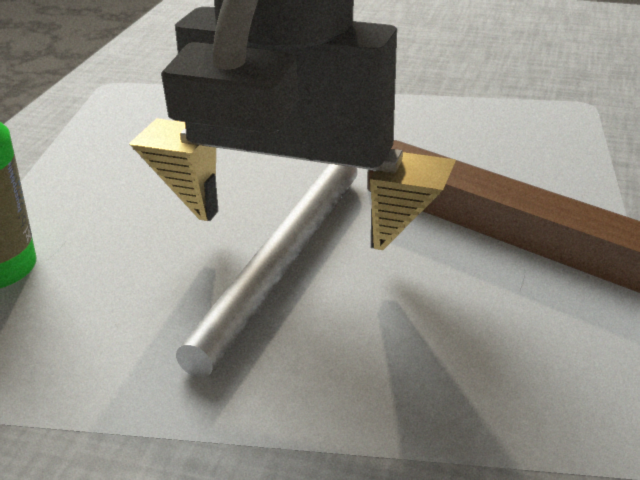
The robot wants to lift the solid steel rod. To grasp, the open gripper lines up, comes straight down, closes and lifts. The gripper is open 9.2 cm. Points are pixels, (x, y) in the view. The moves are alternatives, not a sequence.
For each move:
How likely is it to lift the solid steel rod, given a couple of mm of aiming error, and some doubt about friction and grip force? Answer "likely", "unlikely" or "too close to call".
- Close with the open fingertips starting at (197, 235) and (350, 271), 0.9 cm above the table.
likely
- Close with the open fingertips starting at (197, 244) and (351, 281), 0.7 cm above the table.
likely
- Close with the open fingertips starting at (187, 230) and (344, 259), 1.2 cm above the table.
too close to call
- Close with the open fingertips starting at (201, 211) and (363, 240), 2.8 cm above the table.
unlikely
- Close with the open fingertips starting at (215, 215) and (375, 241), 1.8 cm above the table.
unlikely
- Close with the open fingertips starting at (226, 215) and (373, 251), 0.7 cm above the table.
likely
